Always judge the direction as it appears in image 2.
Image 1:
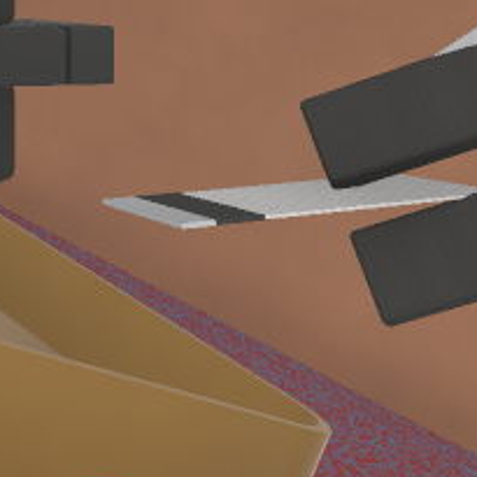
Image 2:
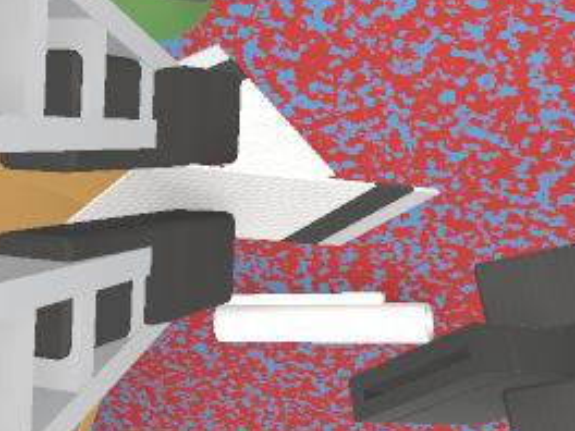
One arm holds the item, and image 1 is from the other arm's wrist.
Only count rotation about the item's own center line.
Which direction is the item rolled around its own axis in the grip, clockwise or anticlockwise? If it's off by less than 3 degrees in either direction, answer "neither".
Anticlockwise

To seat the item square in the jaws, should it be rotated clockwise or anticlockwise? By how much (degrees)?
Clockwise, 25 degrees
